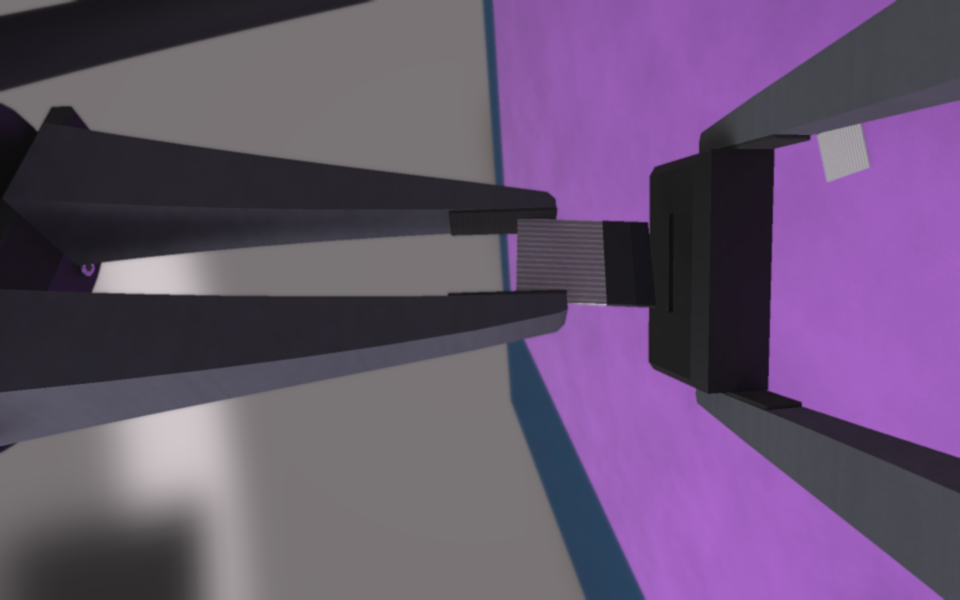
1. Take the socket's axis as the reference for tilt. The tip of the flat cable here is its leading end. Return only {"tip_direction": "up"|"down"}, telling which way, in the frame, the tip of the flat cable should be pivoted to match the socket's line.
{"tip_direction": "up"}
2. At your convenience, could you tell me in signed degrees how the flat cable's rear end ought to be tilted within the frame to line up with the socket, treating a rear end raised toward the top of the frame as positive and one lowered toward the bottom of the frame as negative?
-4°
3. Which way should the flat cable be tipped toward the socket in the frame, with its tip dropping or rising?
rising
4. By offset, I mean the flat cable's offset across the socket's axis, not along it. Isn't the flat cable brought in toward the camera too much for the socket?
Yes
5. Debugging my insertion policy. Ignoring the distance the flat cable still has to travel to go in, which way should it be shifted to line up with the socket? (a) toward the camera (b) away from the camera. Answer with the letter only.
b
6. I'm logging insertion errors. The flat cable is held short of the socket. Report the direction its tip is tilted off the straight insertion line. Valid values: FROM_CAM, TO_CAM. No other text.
TO_CAM
